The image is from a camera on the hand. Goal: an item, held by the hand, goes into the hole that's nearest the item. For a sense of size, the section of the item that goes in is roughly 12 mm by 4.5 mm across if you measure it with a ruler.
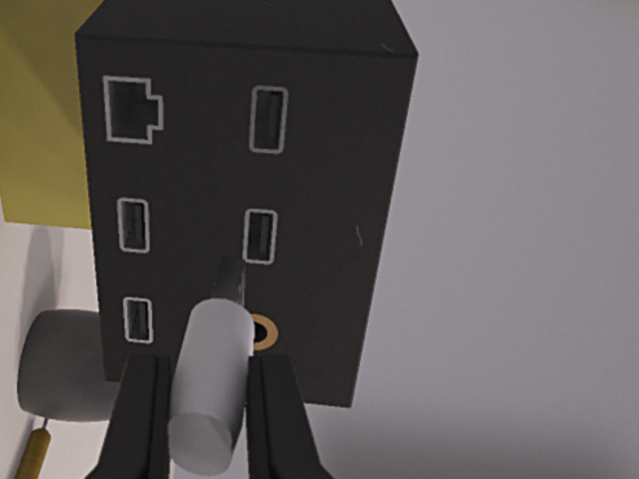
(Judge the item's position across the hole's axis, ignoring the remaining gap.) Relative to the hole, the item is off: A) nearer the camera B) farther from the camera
A
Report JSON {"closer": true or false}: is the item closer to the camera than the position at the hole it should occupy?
{"closer": true}
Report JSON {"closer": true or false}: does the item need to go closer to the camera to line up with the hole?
{"closer": false}
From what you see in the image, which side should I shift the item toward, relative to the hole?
The right
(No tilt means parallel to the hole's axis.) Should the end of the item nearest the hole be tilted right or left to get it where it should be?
left
